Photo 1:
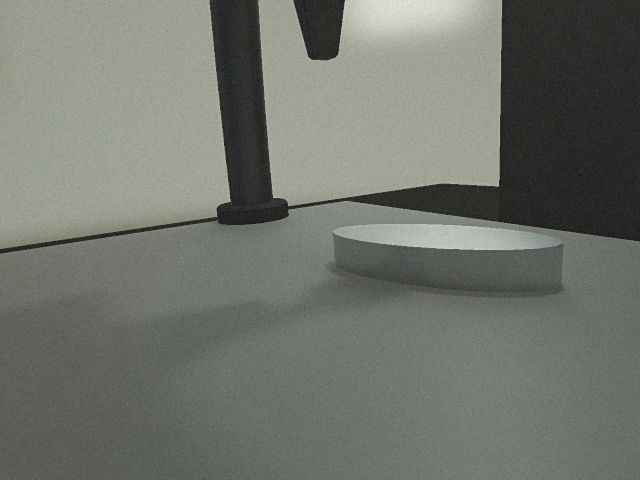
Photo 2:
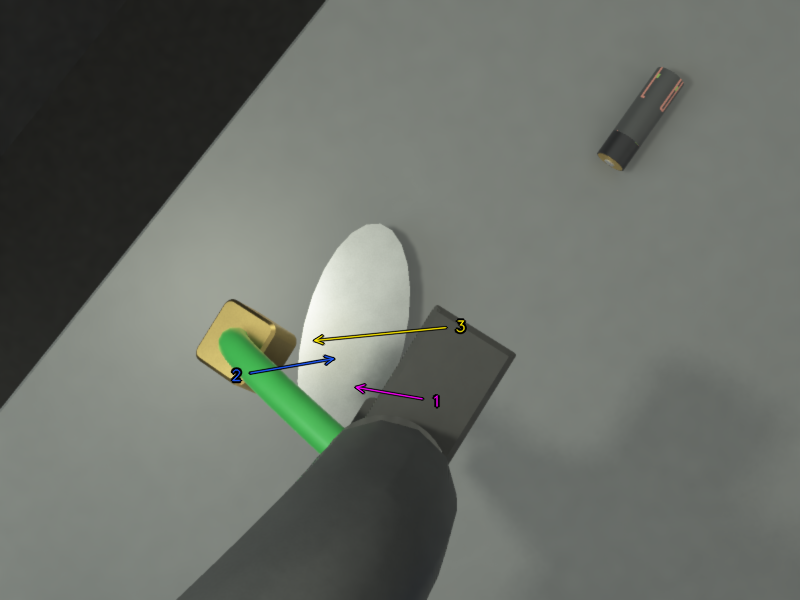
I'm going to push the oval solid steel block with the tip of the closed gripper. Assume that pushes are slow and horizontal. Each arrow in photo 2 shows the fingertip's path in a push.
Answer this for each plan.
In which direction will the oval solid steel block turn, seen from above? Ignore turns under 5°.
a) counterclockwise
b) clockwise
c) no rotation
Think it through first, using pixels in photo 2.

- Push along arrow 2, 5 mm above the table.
Center of mass: (354, 335)
Path: (250, 373) to (333, 358)
Looking along the push, its line passes 13 mm right of the center of mass.
Pushing on the right turns it counterclockwise.
Answer: a
